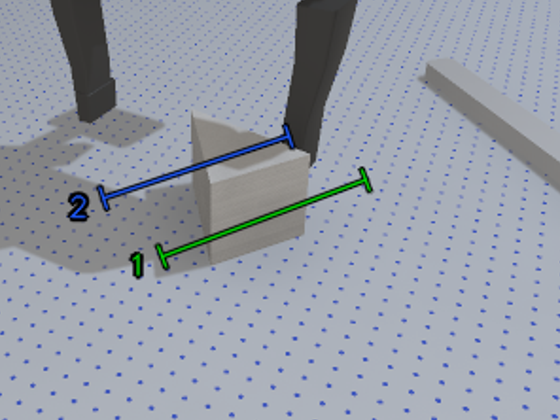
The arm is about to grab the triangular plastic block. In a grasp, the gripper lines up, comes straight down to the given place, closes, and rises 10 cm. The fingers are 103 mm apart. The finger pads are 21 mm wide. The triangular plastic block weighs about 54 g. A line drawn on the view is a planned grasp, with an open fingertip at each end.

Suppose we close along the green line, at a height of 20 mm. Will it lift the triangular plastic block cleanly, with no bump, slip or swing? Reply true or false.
true
